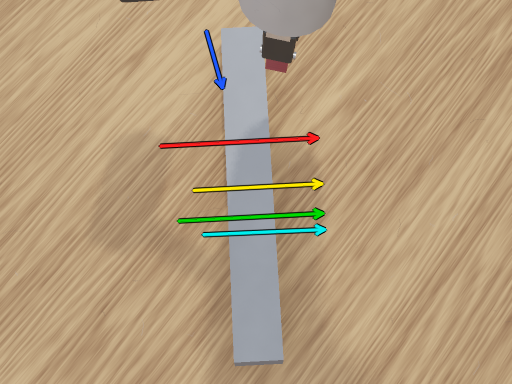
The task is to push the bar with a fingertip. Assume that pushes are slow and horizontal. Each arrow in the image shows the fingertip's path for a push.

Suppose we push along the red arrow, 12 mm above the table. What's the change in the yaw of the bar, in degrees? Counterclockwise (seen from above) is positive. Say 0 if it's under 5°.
-33

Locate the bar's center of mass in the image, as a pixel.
[249, 184]
